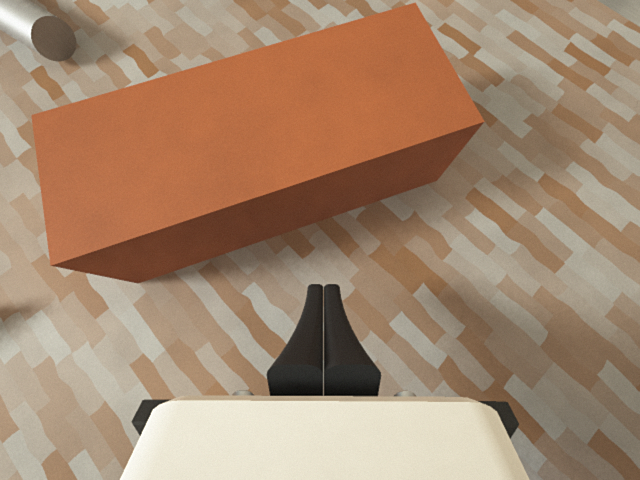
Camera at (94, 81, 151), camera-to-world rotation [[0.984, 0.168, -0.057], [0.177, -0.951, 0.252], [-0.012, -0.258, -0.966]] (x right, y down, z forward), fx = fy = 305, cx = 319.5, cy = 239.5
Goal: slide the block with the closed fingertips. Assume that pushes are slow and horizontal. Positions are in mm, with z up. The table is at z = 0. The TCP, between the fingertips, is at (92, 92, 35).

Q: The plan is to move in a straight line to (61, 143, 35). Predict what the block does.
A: It slides along with almost no turn.

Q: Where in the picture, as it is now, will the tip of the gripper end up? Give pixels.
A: (272, 159)

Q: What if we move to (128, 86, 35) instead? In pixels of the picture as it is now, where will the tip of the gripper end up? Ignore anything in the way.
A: (416, 325)

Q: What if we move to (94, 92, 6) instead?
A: (327, 298)

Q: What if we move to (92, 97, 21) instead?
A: (325, 283)

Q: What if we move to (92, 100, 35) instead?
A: (327, 271)

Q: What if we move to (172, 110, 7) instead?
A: (498, 288)

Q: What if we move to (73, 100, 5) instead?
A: (287, 273)
